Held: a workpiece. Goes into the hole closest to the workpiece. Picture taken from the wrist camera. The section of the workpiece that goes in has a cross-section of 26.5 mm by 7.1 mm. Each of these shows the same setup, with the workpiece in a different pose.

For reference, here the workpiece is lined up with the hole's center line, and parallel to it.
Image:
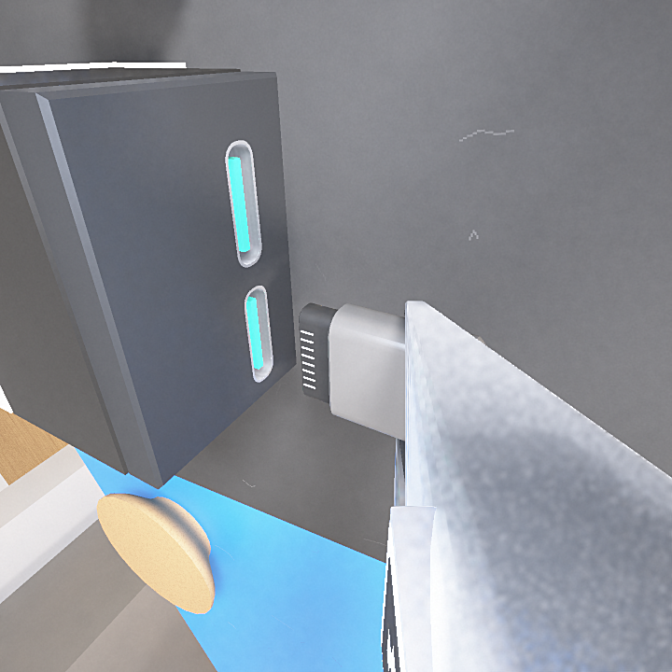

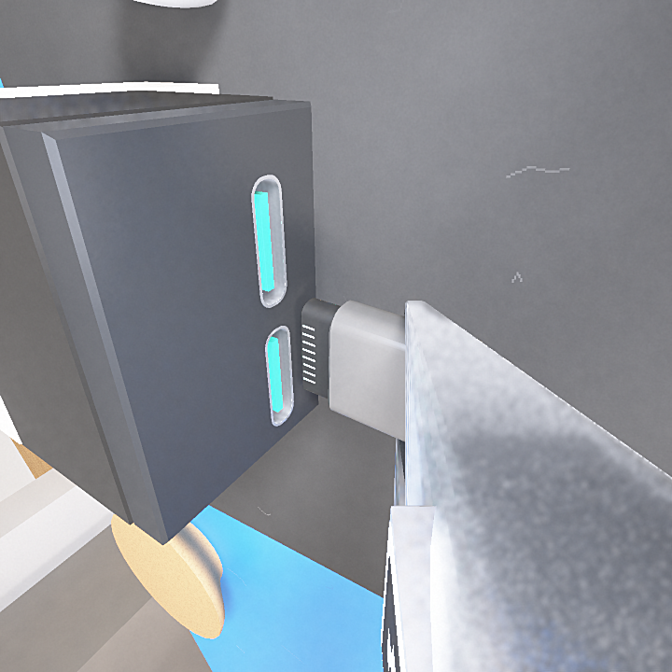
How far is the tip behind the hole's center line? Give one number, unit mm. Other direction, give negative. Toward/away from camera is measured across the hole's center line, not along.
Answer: +3.0

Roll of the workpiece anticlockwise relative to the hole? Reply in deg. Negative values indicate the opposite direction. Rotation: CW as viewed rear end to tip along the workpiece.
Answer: +1

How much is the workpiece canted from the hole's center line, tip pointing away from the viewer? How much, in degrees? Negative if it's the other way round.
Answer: -3
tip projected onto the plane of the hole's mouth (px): (301, 342)
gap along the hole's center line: 2.7 mm
